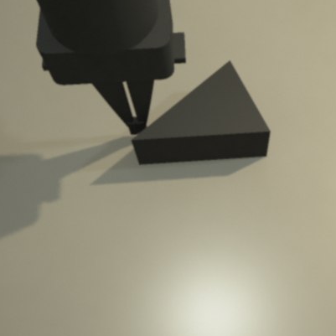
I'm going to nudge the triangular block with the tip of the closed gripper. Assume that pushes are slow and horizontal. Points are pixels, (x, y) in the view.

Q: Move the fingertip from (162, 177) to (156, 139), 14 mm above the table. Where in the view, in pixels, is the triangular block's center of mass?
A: (212, 123)

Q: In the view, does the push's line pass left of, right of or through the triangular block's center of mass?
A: Left of it

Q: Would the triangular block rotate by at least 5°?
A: Yes
